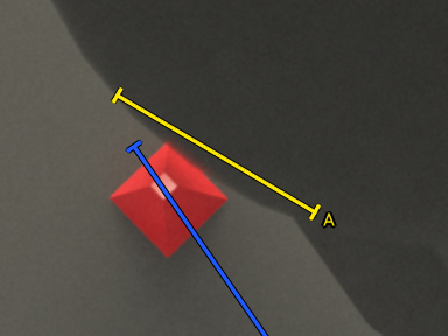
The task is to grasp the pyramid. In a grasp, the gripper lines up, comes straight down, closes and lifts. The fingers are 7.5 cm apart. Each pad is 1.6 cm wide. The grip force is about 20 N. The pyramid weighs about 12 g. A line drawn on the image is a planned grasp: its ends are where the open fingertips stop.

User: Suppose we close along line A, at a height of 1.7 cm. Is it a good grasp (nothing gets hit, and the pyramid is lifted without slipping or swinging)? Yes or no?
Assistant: No
